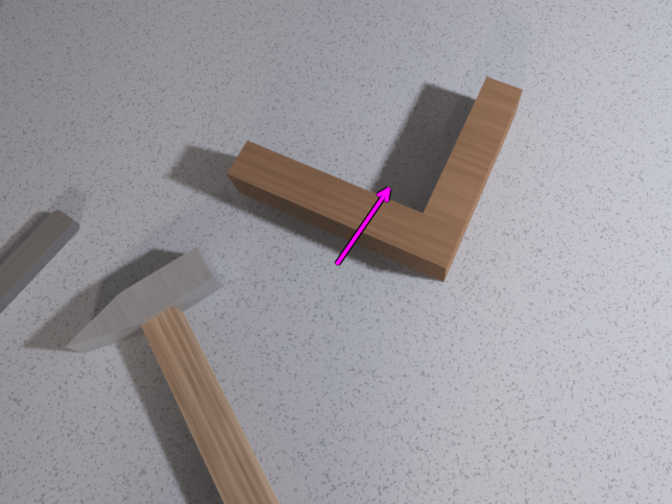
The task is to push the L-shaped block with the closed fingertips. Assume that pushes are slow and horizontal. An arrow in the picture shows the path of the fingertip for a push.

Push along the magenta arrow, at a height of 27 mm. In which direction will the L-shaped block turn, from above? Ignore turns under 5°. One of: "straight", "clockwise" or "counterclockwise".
straight

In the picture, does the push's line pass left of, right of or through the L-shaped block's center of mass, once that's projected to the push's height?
Through it

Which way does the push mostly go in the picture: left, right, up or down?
up

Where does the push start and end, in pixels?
From (337, 263) to (388, 189)
